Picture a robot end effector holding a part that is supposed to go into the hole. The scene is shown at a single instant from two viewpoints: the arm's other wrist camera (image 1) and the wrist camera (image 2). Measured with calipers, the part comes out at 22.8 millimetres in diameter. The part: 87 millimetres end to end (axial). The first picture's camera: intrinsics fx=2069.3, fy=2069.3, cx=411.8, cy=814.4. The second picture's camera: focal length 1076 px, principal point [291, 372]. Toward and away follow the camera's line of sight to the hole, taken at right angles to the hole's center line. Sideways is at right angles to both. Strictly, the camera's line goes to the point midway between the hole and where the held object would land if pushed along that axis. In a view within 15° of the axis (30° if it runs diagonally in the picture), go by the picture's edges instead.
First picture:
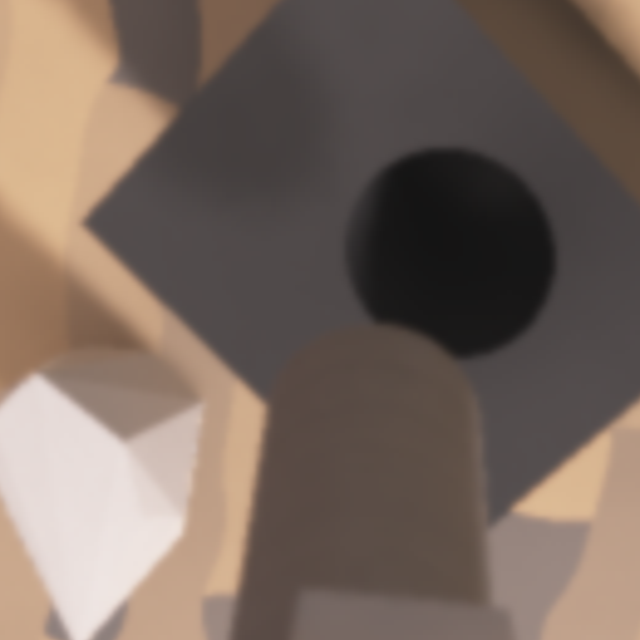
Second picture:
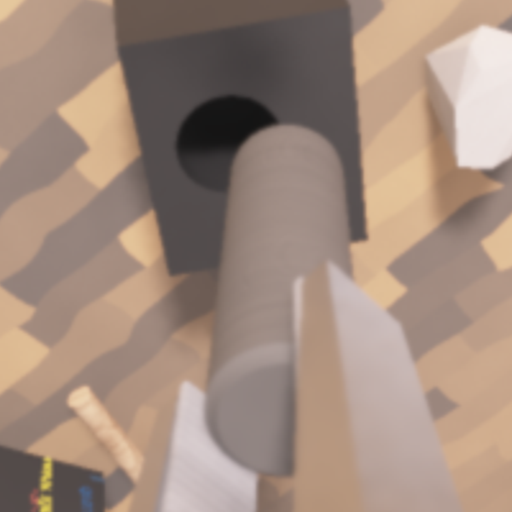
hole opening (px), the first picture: [449, 256]
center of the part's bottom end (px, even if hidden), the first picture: [372, 421]
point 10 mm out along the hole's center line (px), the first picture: [432, 284]
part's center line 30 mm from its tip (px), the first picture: [367, 544]
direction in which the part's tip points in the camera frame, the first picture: [0.00, -0.54, 0.84]
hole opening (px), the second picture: [229, 145]
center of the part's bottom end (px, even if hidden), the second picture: [287, 175]
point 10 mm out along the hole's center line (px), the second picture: [234, 167]
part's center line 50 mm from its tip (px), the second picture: [286, 292]
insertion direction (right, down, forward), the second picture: [-0.15, -0.64, 0.76]
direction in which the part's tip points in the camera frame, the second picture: [0.00, -0.54, 0.84]
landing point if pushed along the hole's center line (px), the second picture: [270, 119]
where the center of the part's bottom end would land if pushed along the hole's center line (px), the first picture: [418, 341]
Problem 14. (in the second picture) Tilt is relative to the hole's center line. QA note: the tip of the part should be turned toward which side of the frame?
Left
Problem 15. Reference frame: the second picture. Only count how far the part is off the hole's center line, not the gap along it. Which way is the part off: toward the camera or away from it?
Toward the camera, 4 mm.
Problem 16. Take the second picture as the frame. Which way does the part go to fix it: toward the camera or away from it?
Away from the camera, 4 mm.
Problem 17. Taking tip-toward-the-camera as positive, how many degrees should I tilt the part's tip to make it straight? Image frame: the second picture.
9 degrees
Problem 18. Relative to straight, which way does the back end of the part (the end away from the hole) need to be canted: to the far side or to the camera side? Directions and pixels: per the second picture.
Far side
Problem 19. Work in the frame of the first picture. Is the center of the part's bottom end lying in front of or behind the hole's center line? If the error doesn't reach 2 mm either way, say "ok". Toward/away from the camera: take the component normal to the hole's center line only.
behind
